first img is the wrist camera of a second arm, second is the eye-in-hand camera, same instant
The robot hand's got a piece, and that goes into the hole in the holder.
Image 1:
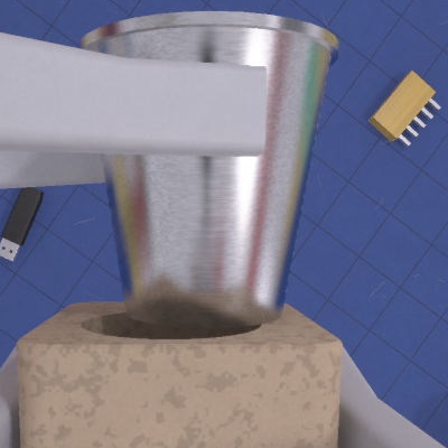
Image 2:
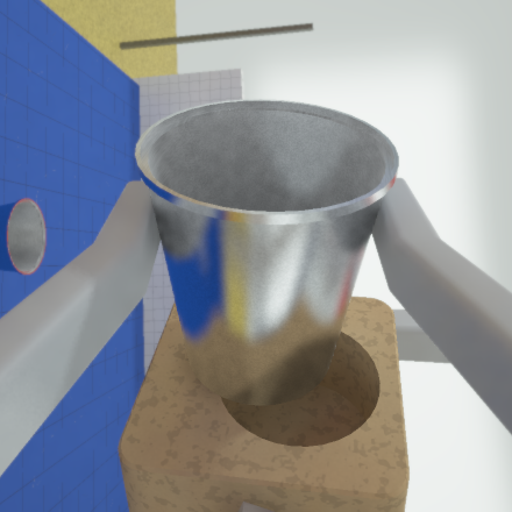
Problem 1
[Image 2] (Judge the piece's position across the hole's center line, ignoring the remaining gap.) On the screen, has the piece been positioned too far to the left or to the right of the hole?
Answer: It has been positioned too far to the left.

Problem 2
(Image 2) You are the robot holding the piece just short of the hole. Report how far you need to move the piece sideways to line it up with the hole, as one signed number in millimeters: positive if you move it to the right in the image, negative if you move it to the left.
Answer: +9.7 mm

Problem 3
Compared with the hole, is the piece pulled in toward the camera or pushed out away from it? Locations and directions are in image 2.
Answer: Pushed out

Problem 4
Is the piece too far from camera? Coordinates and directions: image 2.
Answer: Yes

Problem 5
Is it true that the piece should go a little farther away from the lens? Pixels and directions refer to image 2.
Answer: No

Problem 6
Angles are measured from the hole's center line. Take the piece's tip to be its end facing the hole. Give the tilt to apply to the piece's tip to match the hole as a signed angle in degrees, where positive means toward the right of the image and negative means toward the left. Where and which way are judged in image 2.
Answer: +2.6°

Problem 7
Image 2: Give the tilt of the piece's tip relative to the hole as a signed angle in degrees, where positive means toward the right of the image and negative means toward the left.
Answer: -2.6°

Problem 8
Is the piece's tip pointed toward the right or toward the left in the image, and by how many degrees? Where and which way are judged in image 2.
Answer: Toward the left, 2.6°
